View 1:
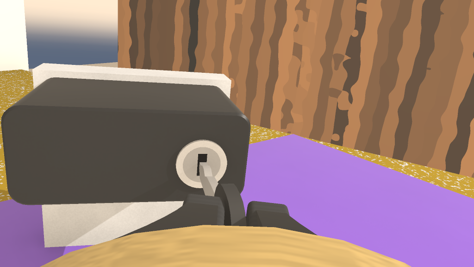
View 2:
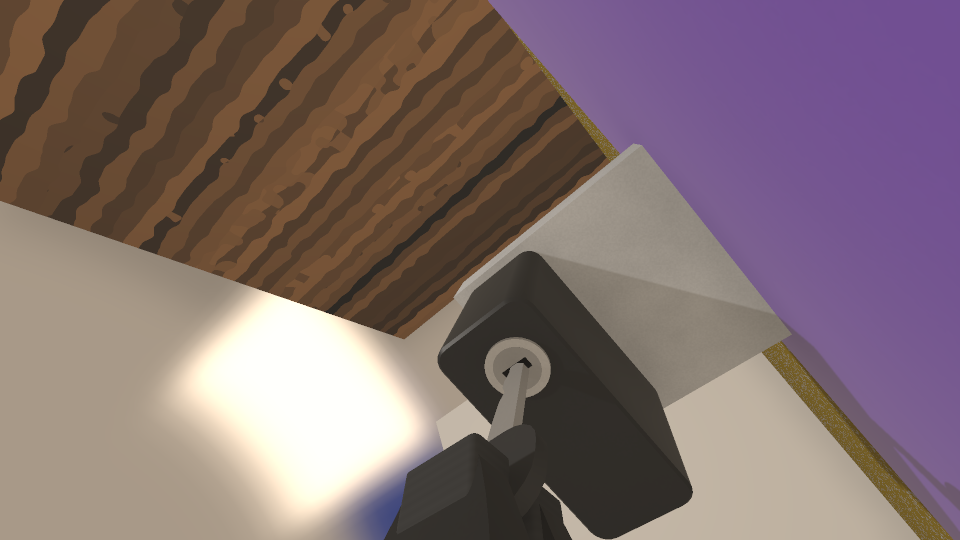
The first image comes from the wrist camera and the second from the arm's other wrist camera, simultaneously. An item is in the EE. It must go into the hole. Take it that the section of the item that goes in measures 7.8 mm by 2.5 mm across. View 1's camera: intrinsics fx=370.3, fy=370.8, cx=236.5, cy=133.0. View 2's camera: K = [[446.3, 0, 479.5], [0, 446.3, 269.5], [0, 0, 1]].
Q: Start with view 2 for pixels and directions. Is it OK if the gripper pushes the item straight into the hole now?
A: Yes. It's lined up and straight, so slide it straight in.
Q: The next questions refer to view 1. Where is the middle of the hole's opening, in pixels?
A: (201, 164)
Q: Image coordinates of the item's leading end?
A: (202, 165)
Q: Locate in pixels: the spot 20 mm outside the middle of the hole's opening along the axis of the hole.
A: (211, 190)
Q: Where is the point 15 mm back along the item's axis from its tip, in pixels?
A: (209, 183)
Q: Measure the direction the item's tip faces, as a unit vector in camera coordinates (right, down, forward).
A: [-0.23, -0.32, 0.92]
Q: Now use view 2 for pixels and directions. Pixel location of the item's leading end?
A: (516, 368)
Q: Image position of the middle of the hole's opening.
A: (517, 369)
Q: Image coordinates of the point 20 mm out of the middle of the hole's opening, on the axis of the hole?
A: (509, 411)
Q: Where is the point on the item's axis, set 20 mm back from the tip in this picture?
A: (508, 410)
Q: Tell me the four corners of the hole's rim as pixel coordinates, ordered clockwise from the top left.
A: (501, 372), (525, 356), (532, 365), (509, 381)
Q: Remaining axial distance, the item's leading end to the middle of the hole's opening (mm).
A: 0.2 mm
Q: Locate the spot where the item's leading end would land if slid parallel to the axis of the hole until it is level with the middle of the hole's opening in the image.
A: (516, 368)
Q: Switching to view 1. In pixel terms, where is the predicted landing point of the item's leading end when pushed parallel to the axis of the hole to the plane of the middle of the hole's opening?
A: (202, 164)
